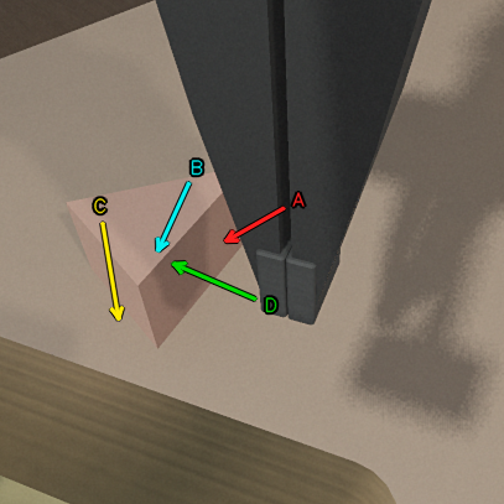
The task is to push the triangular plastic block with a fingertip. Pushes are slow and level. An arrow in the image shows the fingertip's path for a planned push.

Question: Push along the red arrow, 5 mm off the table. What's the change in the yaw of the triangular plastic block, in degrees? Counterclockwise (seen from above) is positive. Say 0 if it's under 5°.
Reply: 0
